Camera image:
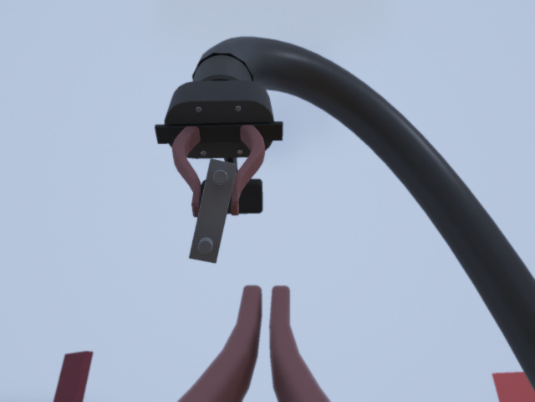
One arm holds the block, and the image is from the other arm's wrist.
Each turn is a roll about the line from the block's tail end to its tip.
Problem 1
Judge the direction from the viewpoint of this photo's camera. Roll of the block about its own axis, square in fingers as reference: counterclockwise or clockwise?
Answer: clockwise
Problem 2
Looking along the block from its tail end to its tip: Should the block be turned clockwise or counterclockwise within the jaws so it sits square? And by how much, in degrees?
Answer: clockwise, 14 deg
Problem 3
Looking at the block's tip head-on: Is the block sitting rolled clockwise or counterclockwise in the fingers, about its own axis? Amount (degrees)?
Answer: clockwise, 14 deg
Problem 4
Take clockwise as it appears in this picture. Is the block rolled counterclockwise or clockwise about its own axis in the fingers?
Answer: clockwise
